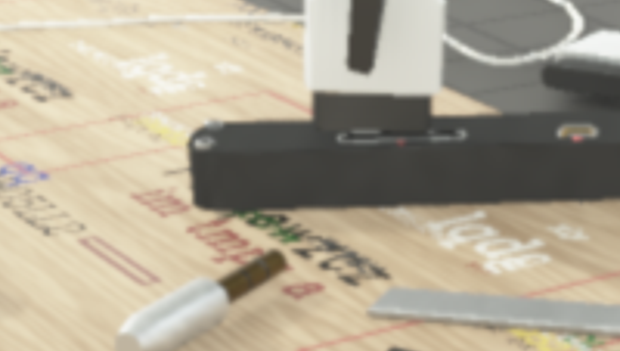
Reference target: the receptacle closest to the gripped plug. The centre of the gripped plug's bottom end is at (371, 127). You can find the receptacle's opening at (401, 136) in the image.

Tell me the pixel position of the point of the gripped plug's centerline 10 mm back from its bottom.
(372, 89)
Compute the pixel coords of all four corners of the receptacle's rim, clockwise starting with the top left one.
(342, 134), (462, 130), (462, 138), (340, 142)
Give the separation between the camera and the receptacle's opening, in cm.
62.9 cm
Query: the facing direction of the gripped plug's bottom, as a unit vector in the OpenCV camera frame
[-0.09, 0.90, 0.43]
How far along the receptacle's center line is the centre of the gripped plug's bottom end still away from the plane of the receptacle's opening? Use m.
0.0026 m
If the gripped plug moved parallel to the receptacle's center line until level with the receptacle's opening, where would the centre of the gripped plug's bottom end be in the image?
(372, 137)
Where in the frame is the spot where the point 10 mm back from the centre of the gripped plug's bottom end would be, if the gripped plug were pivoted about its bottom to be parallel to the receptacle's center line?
(368, 89)
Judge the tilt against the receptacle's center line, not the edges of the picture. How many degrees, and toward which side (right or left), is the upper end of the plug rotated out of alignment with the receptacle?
6° to the right
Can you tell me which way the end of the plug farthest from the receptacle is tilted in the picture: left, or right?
Right
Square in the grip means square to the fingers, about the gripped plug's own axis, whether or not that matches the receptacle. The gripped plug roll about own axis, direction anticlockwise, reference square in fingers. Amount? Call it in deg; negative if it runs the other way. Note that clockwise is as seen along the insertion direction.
24
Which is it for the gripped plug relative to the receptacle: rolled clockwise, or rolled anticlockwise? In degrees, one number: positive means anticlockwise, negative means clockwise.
10
